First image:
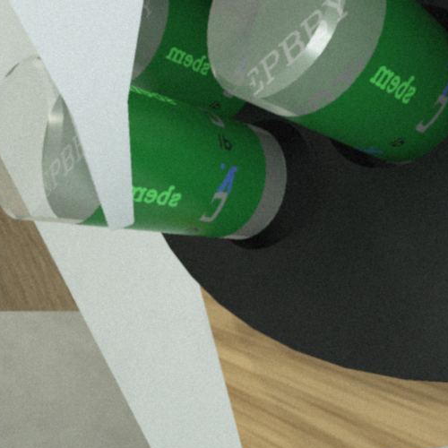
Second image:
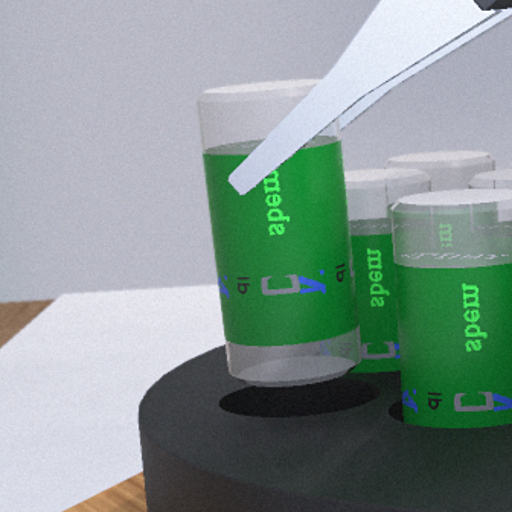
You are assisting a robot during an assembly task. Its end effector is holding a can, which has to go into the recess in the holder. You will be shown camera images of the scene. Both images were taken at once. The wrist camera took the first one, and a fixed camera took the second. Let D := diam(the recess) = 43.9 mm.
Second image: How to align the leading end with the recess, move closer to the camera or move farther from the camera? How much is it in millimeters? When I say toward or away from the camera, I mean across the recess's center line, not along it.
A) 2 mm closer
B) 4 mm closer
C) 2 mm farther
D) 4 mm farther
C
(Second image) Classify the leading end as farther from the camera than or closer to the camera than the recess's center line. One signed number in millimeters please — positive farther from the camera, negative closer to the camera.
-2
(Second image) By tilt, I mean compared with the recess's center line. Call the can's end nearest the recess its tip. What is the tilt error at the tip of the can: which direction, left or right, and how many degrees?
Right, 2°
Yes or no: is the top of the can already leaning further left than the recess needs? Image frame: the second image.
yes
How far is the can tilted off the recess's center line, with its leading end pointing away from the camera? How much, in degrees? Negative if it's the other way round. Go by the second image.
1
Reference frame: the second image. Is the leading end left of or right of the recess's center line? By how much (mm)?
0 mm
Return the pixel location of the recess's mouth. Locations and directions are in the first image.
[257, 184]
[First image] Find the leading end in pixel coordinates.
[245, 183]
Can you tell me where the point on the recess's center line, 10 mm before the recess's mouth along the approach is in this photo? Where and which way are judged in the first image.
[237, 179]
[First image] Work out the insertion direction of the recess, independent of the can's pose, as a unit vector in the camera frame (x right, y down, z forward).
[0.72, 0.07, 0.69]
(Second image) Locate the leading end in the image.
[296, 370]
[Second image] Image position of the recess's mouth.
[299, 396]
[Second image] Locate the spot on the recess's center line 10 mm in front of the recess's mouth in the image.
[296, 360]
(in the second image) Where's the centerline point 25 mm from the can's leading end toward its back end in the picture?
[286, 280]
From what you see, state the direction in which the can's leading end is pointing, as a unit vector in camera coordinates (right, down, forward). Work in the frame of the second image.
[0.08, 0.97, 0.25]
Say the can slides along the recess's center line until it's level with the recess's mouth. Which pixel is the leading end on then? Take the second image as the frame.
[298, 398]
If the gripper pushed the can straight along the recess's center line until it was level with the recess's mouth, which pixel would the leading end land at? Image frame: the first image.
[260, 187]
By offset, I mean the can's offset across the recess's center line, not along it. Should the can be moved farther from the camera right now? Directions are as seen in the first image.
Yes
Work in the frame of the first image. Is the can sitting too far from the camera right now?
No
